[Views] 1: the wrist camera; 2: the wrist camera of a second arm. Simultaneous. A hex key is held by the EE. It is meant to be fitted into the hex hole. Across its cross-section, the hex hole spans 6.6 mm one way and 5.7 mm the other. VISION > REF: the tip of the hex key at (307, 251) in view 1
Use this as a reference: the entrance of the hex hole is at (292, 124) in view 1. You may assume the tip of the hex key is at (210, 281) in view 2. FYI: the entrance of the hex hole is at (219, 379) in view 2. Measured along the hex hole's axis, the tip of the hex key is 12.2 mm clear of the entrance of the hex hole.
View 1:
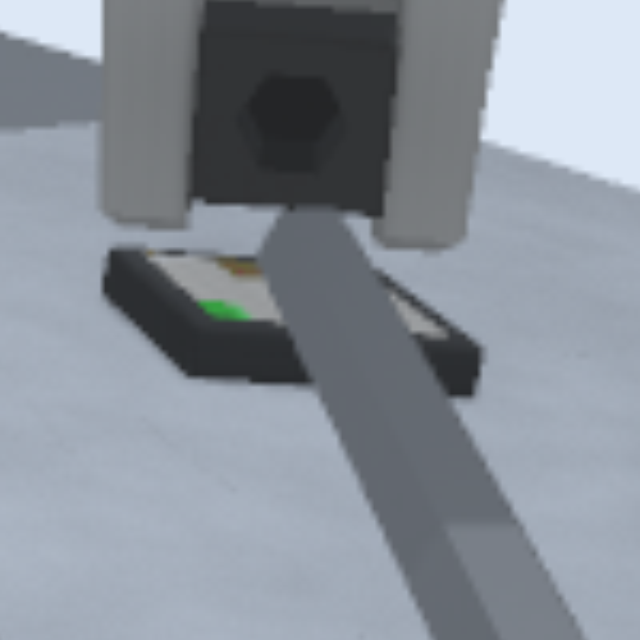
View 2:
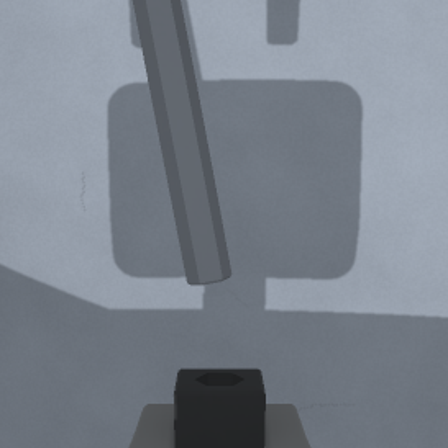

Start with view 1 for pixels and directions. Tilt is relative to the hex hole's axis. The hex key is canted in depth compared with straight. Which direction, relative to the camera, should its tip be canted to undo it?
Away from the camera
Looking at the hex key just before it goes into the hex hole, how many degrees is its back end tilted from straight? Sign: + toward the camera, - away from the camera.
-1.9°
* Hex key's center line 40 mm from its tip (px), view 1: (474, 572)
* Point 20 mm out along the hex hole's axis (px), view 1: (289, 225)
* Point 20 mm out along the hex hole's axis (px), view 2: (219, 225)
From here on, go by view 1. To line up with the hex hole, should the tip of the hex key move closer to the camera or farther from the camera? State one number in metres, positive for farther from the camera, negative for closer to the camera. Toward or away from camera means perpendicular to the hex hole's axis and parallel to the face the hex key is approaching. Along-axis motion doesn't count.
-0.0038
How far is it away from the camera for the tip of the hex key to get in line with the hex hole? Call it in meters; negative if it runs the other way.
-0.0038
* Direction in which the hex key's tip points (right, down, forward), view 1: [-0.17, -0.49, 0.85]
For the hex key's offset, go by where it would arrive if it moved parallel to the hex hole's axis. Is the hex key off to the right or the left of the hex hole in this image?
The right
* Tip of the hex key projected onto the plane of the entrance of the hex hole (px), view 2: (210, 371)
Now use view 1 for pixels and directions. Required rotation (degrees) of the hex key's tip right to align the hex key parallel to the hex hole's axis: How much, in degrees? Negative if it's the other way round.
+10.1
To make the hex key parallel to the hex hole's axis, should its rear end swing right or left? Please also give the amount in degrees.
Left, 10.1°
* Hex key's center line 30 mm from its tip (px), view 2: (167, 56)
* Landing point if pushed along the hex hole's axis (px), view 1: (308, 188)
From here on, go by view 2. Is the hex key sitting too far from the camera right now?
Yes
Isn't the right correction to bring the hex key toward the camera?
Yes
